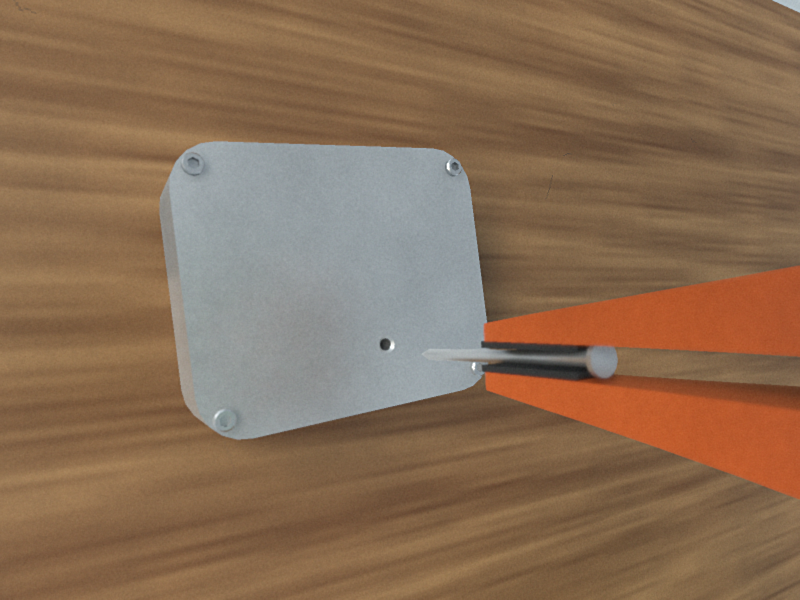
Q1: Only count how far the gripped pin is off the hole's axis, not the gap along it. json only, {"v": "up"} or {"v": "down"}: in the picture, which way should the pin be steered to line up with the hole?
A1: {"v": "up"}
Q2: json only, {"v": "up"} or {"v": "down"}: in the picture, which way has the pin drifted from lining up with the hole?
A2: {"v": "down"}
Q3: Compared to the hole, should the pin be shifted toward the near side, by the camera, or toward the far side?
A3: Toward the near side, 5 mm.
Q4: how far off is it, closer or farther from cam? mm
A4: farther, 5 mm
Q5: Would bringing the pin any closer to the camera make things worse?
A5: No
